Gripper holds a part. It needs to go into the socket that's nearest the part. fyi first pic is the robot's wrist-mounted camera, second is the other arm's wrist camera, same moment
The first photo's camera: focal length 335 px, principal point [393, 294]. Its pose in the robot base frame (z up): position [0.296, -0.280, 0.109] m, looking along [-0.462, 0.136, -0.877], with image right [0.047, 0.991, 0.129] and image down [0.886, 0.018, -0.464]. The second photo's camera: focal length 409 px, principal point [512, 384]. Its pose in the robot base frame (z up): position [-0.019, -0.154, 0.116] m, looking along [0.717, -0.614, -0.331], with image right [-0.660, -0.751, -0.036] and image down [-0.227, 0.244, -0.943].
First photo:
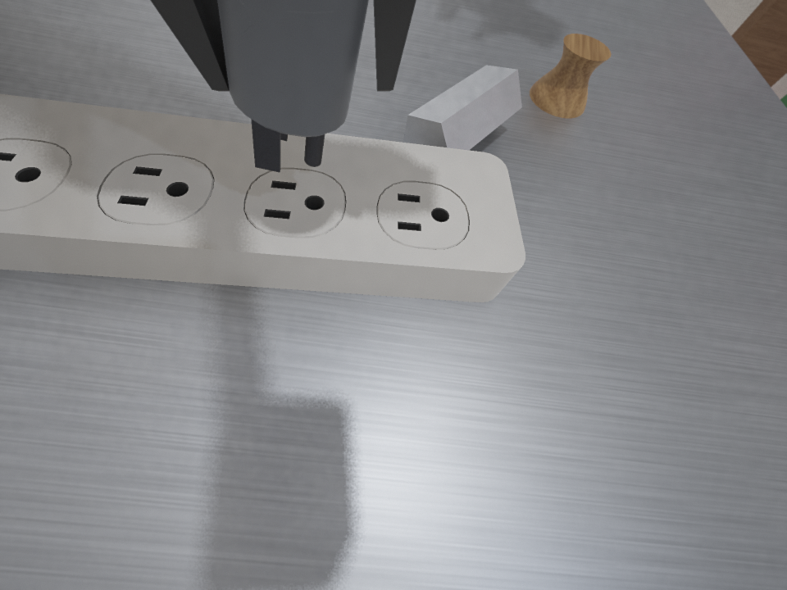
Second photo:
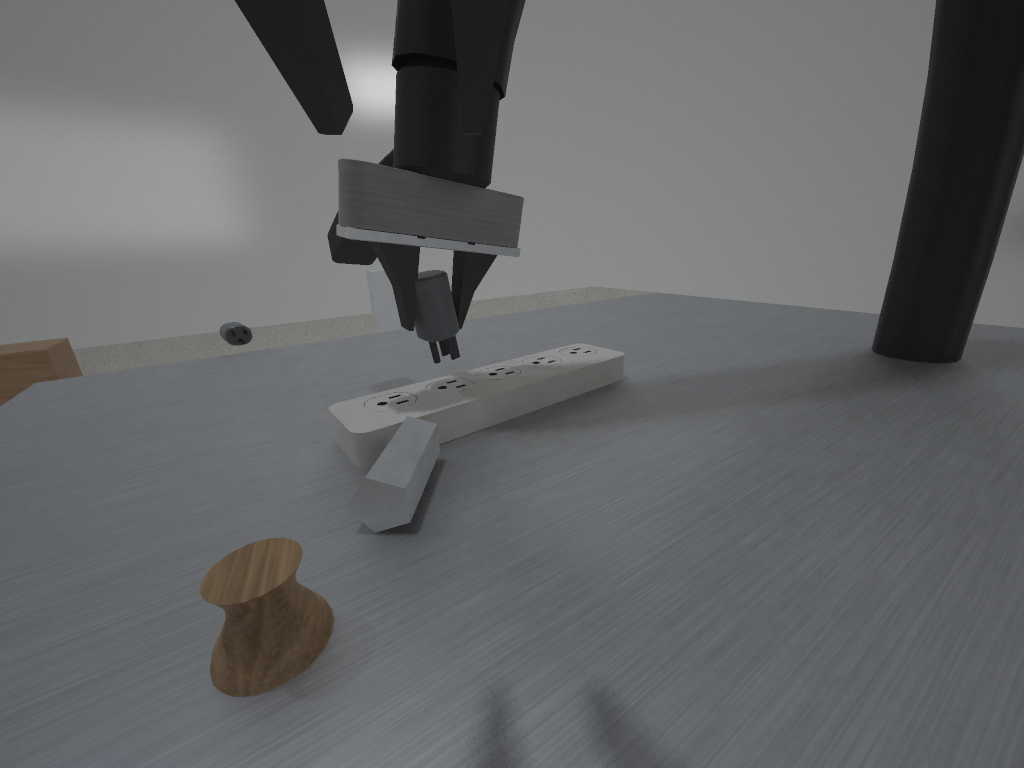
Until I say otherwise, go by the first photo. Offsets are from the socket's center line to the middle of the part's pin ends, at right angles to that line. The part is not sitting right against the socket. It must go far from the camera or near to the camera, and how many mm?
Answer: Far from the camera, by 1.8 mm.
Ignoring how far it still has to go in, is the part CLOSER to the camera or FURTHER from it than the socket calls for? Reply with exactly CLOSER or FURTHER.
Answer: CLOSER
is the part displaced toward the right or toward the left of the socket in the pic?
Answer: toward the right
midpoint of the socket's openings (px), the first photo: [296, 200]
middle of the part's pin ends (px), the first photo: [291, 157]
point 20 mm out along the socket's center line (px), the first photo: [287, 150]
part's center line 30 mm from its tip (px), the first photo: [295, 40]
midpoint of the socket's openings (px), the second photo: [449, 385]
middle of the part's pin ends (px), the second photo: [444, 359]
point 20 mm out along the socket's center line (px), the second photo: [447, 358]
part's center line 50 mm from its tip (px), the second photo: [427, 287]
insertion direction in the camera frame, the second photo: [0.04, 0.94, 0.33]
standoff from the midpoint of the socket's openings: 19.0 mm
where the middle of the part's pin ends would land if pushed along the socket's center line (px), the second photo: [447, 385]
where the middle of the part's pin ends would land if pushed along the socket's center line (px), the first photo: [299, 204]
